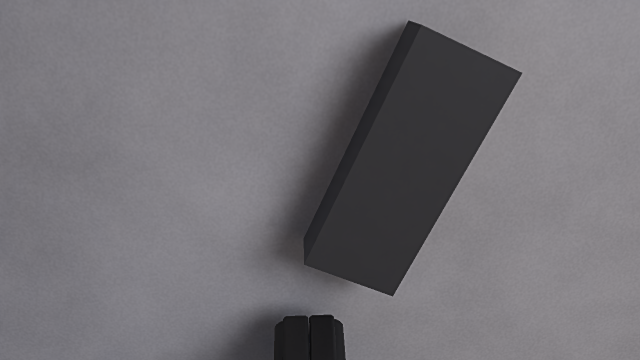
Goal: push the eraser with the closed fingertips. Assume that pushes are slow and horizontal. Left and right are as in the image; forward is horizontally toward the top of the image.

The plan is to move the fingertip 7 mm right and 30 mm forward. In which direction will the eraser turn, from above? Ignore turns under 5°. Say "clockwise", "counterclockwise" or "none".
clockwise
